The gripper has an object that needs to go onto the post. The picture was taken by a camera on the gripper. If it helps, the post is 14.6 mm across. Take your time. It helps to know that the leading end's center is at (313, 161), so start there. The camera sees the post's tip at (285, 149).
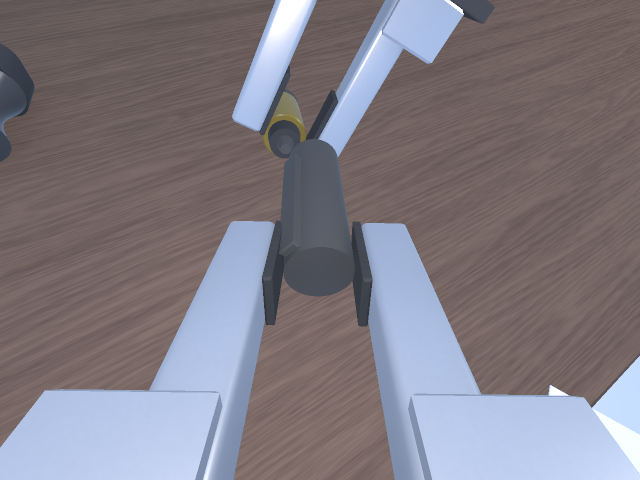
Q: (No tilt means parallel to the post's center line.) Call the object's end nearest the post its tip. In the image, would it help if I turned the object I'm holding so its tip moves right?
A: No
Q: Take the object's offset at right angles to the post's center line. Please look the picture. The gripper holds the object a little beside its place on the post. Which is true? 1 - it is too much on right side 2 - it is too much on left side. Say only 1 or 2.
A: 1
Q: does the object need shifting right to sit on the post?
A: no
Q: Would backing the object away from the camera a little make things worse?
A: No
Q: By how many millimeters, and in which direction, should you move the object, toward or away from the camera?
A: 0.9 mm away from the camera
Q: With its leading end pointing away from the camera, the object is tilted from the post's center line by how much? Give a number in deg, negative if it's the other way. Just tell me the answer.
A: -7
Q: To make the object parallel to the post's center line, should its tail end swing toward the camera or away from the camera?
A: Toward
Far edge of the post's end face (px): (286, 154)
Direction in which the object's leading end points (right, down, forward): [-0.04, -0.66, 0.75]
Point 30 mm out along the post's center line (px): (289, 179)
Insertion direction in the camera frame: [-0.12, -0.56, 0.82]
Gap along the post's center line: 20.4 mm
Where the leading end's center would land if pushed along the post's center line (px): (308, 142)
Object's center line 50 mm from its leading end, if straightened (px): (334, 237)
